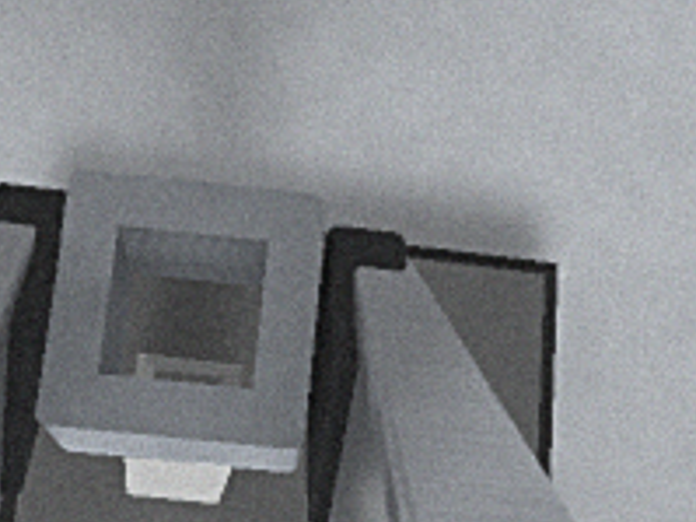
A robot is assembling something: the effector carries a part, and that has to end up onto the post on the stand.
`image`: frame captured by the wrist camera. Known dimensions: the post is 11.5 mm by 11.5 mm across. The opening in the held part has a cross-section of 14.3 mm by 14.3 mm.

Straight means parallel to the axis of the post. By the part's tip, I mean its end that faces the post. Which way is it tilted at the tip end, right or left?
right

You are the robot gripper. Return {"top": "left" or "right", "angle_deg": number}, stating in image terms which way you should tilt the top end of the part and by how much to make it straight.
{"top": "right", "angle_deg": 4}

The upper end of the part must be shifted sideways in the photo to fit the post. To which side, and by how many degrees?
Right, 4°

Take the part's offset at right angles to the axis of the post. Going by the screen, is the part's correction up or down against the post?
The correction is down on the screen.

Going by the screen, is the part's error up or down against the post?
The error is up on the screen.

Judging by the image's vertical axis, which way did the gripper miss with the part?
Up

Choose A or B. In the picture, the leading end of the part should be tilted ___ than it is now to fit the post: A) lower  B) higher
A

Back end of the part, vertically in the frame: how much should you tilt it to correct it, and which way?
2°, up
